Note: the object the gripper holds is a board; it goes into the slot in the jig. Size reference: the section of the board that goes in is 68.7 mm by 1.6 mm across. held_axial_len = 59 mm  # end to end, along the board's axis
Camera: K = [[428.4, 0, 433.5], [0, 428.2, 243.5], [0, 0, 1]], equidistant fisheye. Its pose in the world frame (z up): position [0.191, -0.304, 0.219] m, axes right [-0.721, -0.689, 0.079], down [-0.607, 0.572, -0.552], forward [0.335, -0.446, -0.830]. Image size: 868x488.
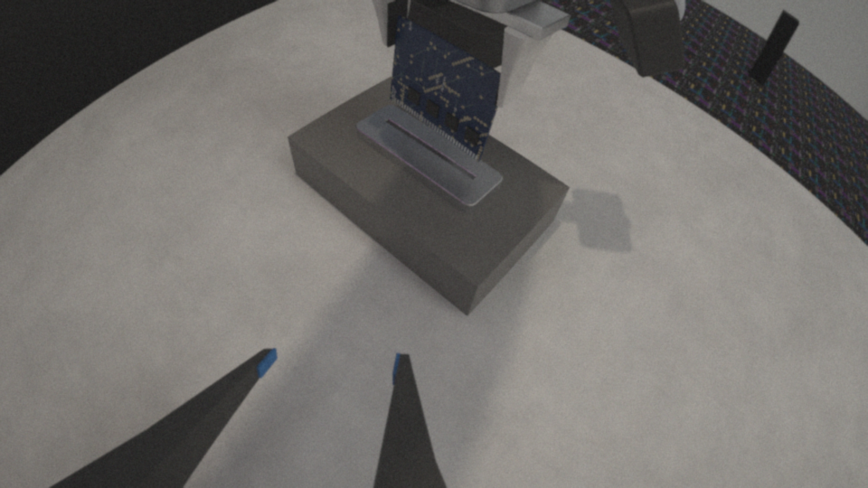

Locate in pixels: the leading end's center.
(432,128)

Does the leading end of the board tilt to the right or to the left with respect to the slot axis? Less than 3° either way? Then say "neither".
Left

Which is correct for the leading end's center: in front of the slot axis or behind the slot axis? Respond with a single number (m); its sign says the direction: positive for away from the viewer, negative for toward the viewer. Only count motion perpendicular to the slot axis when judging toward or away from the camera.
0.002

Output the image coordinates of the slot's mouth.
(428,146)

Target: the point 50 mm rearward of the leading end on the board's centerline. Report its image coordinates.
(446,57)

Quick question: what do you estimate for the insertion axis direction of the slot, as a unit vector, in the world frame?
[0.00, 0.00, -1.00]

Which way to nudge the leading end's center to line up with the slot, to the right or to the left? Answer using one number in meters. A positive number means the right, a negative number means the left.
-0.001

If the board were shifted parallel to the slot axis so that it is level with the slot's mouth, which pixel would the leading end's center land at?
(430,145)

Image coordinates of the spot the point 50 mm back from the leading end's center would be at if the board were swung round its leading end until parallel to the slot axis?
(440,54)

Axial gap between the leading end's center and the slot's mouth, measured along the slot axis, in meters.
0.014 m

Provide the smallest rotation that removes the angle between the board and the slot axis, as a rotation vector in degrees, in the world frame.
[0, 4, 0]

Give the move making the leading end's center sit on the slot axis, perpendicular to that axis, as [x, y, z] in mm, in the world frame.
[0.0, 2.2, 0.0]

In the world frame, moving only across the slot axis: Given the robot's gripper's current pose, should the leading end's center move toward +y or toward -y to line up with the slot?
+y

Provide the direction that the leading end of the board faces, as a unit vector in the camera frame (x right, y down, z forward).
[-0.14, 0.51, 0.85]

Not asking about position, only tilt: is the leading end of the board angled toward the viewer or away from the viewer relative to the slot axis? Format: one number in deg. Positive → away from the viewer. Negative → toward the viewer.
3

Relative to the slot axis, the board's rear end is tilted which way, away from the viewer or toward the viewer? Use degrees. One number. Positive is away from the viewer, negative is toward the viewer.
-3

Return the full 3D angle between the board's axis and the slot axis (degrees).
4°
